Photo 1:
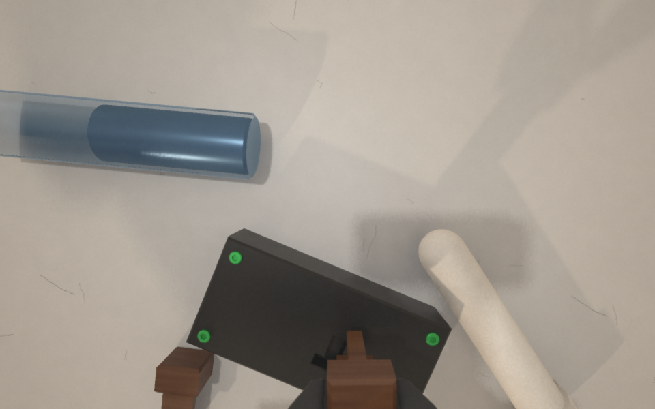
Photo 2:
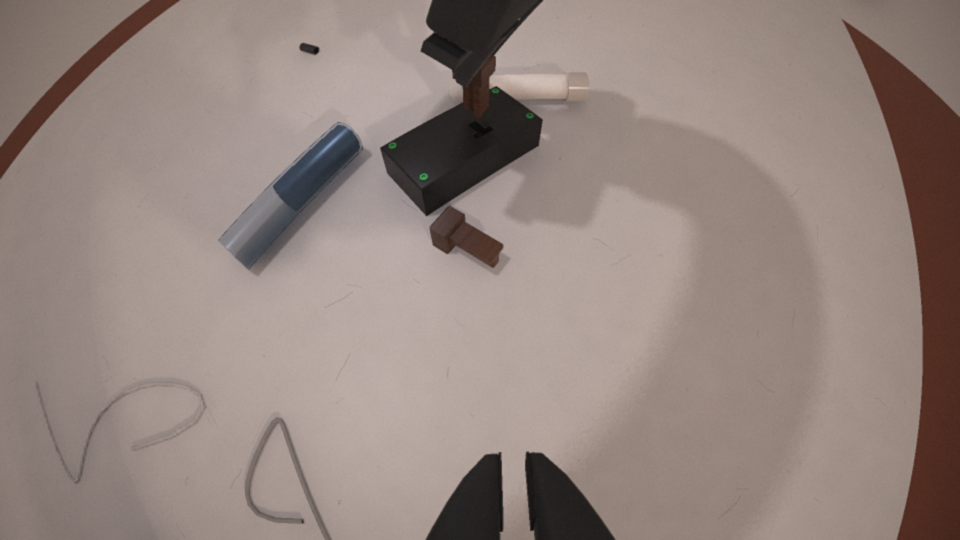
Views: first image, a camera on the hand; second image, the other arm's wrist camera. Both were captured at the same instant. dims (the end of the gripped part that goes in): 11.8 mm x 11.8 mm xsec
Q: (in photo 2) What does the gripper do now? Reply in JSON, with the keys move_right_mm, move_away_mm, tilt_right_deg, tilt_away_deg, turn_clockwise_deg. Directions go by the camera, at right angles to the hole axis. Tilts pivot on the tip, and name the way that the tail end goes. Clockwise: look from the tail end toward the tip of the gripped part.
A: {"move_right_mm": 1.9, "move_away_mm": -8.7, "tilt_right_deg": 0, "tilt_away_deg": 0, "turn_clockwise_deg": 24}
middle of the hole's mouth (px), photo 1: [334, 355]
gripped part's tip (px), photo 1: [354, 347]
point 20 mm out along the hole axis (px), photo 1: [334, 387]
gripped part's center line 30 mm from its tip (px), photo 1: [360, 401]
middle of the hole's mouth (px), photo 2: [478, 127]
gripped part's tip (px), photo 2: [474, 109]
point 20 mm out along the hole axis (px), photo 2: [478, 100]
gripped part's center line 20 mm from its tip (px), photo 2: [474, 81]
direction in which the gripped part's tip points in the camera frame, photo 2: [0.00, 0.45, 0.89]
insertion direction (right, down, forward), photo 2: [0.00, 0.45, 0.89]
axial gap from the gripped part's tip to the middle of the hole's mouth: 6.1 mm
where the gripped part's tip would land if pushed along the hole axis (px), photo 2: [475, 117]
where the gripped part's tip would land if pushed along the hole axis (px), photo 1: [353, 339]
